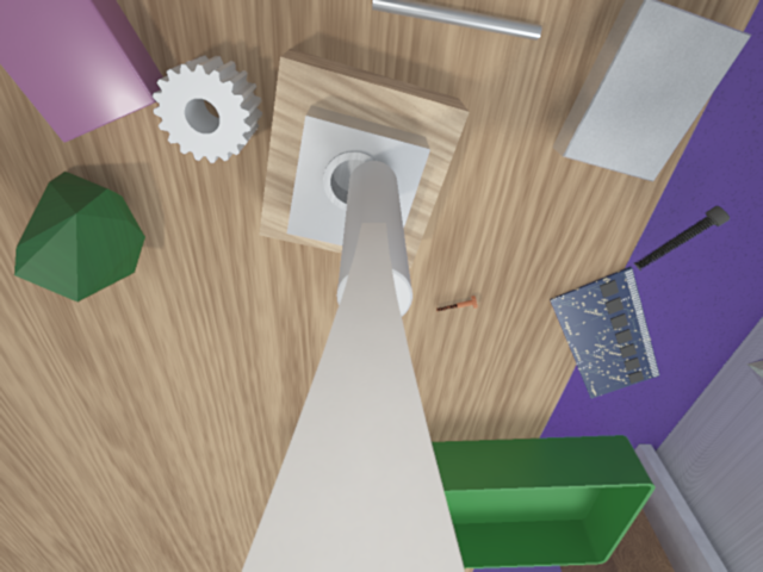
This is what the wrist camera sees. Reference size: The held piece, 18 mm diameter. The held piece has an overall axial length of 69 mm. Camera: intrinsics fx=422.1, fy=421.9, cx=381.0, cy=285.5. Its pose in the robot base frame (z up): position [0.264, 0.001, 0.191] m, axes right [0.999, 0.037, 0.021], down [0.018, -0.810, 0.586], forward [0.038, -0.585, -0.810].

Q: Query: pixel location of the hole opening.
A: [354, 183]

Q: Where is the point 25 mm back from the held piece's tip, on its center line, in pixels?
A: [373, 214]

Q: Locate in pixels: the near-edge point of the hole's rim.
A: [355, 159]

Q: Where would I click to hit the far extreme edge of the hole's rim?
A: [354, 205]

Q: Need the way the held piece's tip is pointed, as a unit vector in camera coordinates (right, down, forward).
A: [-0.02, -0.59, 0.81]

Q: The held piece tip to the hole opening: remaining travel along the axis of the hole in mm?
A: 1.9 mm

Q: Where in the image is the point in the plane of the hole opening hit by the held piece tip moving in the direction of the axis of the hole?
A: [373, 182]

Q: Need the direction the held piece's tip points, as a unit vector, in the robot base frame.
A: [0.00, 0.00, -1.00]

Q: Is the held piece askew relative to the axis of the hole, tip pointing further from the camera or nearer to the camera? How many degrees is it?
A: 0 degrees

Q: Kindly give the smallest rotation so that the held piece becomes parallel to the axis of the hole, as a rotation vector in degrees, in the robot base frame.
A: [0, 0, 0]

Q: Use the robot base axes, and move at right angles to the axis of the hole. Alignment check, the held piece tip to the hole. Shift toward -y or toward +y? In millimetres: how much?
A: -y, 0.5 mm

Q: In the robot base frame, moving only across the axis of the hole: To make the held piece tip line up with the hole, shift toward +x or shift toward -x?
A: -x
